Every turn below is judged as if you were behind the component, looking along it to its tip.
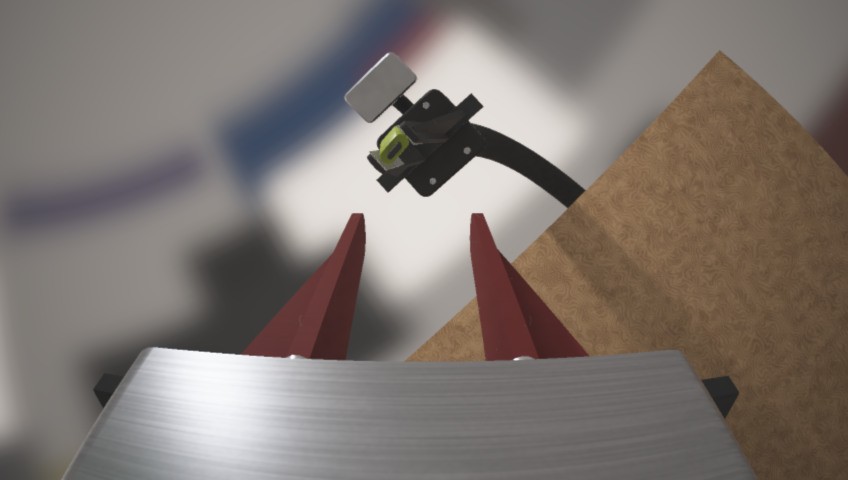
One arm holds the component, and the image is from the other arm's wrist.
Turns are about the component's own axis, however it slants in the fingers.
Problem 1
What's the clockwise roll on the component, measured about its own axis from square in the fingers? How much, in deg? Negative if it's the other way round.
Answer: +5
